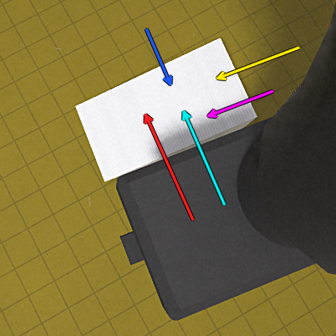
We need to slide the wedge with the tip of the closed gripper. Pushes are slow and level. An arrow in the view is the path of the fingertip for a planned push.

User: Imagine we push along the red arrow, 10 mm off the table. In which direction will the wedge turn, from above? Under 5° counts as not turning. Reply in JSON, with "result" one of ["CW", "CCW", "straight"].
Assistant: {"result": "CW"}

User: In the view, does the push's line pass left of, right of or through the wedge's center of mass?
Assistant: Left of it

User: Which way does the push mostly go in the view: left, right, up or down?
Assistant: up
